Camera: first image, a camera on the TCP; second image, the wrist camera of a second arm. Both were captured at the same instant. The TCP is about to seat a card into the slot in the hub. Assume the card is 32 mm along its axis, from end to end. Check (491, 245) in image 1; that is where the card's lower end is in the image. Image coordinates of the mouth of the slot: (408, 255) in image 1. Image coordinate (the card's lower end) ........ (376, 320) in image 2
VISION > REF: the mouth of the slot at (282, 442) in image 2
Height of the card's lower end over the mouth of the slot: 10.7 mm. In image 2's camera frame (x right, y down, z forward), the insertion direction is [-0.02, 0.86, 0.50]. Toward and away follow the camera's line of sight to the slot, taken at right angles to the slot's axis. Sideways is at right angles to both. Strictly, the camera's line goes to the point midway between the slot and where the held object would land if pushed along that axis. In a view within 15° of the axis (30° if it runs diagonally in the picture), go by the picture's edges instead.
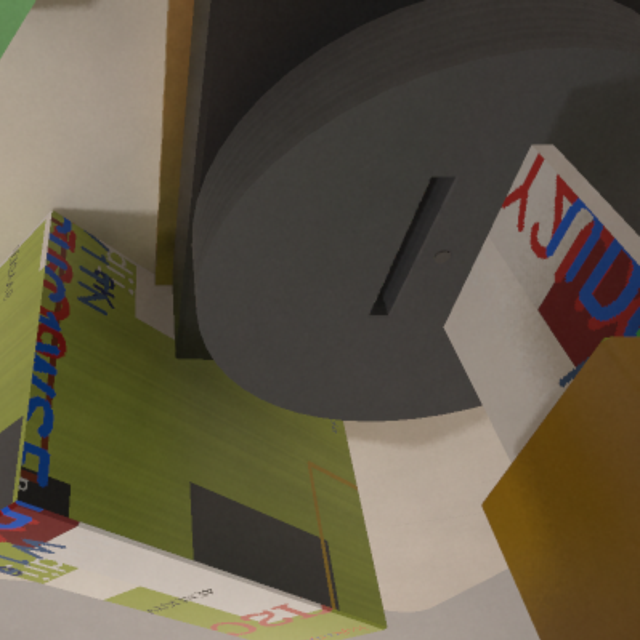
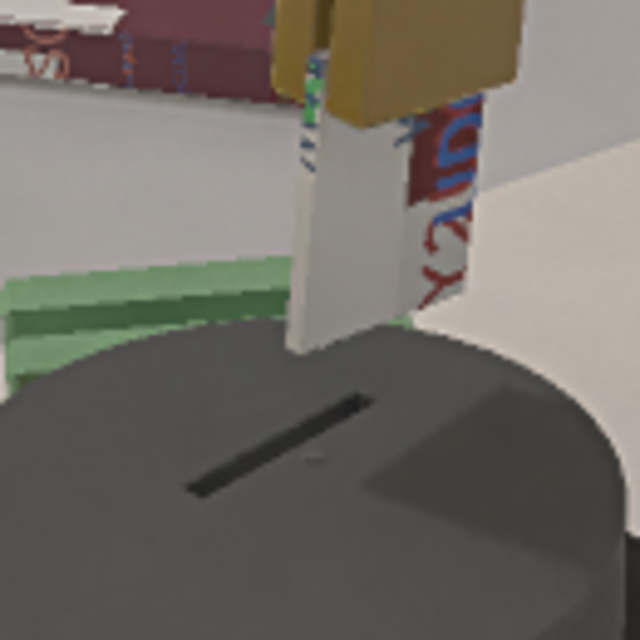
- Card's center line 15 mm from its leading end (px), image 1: (550, 336)
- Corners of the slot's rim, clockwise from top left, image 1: (432, 178), (456, 178), (388, 316), (369, 316)
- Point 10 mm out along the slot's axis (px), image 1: (426, 310)
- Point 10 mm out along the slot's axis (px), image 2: (278, 359)
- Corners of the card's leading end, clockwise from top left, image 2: (285, 348), (449, 287), (463, 294), (299, 356)
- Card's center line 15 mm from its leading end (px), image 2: (388, 188)
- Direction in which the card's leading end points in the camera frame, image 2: [-0.12, 0.90, 0.42]
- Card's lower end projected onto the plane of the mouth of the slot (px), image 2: (378, 408)
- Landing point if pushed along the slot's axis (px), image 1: (463, 185)
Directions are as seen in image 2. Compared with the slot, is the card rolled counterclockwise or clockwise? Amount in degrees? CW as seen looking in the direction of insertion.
0°
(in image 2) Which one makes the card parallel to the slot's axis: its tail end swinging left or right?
Left
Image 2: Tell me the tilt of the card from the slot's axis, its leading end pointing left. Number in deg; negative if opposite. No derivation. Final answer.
6
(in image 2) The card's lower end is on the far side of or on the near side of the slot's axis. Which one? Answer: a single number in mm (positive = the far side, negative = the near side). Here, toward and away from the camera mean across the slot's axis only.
5.9
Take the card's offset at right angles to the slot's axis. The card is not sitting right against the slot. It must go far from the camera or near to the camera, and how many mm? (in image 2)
Near to the camera, by 5.9 mm.
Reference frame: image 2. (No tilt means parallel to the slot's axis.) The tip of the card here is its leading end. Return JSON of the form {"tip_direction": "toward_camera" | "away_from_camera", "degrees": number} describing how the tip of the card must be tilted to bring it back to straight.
{"tip_direction": "away_from_camera", "degrees": 4}
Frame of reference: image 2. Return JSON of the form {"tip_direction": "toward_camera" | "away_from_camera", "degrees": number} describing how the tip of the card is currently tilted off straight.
{"tip_direction": "toward_camera", "degrees": 4}
